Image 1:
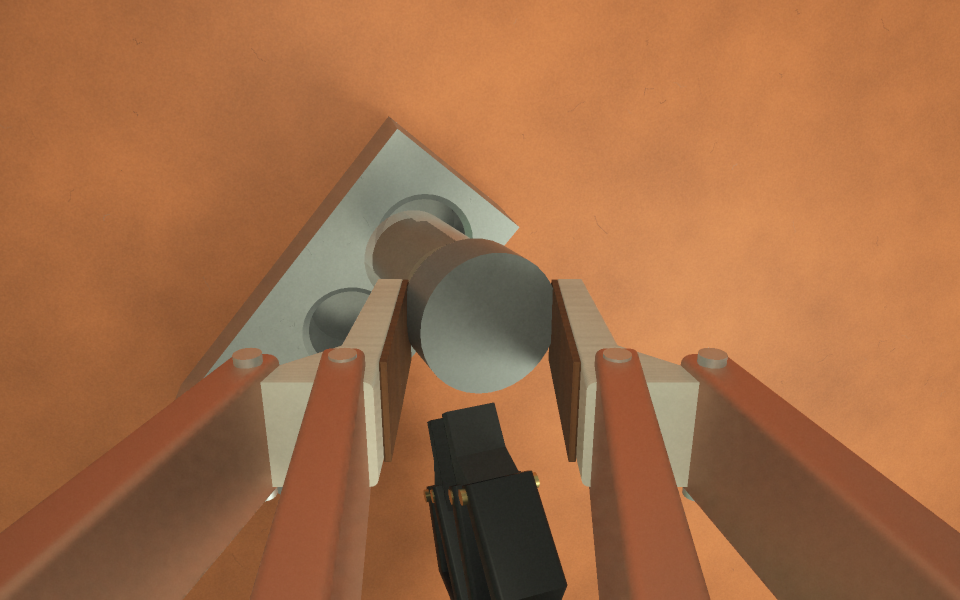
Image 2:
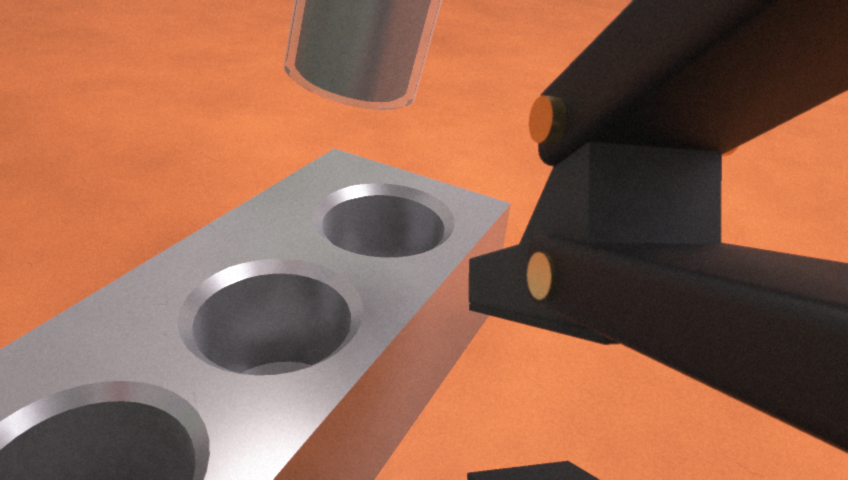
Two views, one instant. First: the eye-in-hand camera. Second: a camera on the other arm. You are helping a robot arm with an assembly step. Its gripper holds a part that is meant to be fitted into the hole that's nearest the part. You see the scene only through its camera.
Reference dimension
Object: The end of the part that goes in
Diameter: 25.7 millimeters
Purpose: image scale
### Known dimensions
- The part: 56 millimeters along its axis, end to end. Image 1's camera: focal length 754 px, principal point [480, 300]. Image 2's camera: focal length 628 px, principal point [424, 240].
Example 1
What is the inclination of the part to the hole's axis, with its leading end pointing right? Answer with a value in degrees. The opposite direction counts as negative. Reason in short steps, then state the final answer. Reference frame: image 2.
Leading end at [349, 85]
10 mm back along its center line: [361, 34]
If it were straight, that would be at [350, 33]
The difference has a component of 10.6 px right
At about 5.45 px/mm, that's 10.6 / 5.45 = 1.9 mm
Its tail end leans asin(1.9 / 10) = 11° that way, so its leading end points left
=> -11

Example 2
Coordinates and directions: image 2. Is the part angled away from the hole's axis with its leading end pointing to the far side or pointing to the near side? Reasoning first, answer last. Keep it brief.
If it were straight, the part would be seen about 70° from end-on
It's seen about 73° from end-on
Its tail end leans 73 - 70 = 3° to the far side, so its leading end points to the near side
=> Near side

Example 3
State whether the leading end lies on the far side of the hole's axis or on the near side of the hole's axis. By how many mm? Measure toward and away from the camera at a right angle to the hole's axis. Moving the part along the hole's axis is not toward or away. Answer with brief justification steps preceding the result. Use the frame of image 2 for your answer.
Image 2: leading end at [349, 85], hole at [384, 217]
Image 1: leading end at [409, 256], hole at [424, 242]
Let g be the gap along the axis, d the offset away from image 2's camera, and s the offset to the right in image 2
s ≈ -7.9 mm
In image 2 it looks 24.9 mm out along the axis: 0.86 g + 0.52 d + 0.02 s = 24.9
In image 1 it looks 1.7 mm out along the axis: 0.29 g - 0.82 d + 0.5 s = 1.7
Solving: g = 27.4 mm, d = 2.8 mm
=> Far side, 2.8 mm

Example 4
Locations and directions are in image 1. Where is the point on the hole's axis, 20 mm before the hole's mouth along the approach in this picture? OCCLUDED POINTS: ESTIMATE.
[433, 261]

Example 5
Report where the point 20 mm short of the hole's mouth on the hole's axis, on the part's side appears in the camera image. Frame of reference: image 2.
[388, 130]

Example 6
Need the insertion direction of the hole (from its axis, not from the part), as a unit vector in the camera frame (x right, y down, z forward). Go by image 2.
[-0.08, 0.84, 0.54]

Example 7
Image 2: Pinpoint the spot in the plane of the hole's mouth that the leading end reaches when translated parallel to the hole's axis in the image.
[347, 208]

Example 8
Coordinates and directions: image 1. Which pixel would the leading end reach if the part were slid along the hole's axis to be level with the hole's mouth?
[400, 230]

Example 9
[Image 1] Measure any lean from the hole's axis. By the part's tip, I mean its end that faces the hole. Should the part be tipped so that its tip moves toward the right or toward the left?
Its tip should move toward the right.

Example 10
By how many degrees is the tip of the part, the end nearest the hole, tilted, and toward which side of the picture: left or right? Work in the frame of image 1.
11° to the left
